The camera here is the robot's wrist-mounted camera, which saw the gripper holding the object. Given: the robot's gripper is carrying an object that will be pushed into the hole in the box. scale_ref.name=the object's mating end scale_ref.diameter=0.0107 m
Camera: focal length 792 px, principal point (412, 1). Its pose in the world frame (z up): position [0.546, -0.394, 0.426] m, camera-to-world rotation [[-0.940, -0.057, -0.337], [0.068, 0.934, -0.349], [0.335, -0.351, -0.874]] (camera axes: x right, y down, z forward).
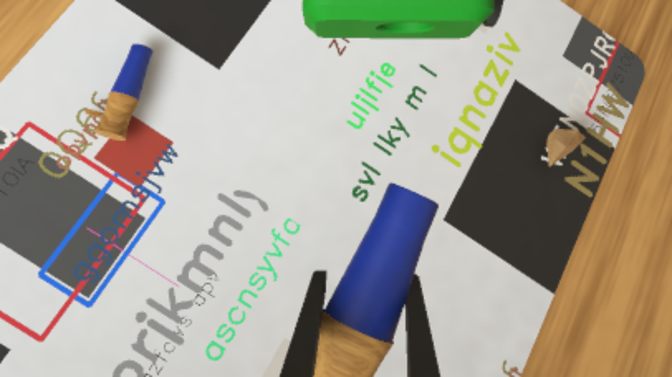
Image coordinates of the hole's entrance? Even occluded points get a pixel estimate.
(405, 27)
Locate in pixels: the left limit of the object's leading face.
(390, 182)
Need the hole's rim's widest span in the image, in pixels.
55 px
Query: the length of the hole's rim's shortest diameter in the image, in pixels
10 px
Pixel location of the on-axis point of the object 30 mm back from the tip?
(349, 346)
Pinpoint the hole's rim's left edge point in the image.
(377, 28)
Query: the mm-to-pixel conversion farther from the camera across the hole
0.9
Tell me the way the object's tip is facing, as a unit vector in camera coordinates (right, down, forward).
[0.40, -0.88, 0.27]
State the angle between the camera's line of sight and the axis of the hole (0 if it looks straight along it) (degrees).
80°
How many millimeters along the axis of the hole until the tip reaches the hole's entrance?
31.8 mm
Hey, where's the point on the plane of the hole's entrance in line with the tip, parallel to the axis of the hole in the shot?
(412, 32)
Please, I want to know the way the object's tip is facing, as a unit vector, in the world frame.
[-0.42, -0.88, 0.21]
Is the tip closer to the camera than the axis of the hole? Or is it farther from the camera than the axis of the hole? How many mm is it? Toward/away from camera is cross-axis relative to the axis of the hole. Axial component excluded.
farther, 5.1 mm
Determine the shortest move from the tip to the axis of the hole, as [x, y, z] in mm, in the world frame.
[3.0, 0.7, 4.3]
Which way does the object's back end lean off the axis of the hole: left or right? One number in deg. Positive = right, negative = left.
-24
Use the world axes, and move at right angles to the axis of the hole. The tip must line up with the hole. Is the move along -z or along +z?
+z
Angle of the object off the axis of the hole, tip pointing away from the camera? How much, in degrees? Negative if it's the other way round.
5
